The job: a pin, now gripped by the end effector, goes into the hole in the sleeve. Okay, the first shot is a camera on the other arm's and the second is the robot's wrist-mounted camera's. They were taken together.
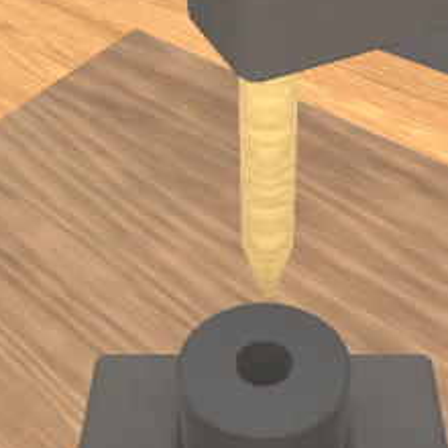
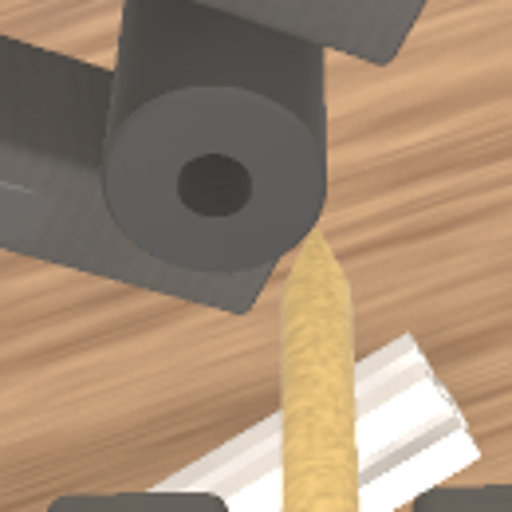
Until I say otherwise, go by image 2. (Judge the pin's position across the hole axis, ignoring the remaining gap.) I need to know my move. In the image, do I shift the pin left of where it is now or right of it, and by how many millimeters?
Left of it, 6.9 mm
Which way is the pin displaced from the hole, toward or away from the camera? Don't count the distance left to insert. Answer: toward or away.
away
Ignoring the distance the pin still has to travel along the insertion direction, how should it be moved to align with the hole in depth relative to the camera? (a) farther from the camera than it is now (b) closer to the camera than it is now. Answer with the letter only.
b
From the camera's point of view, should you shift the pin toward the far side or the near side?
The near side
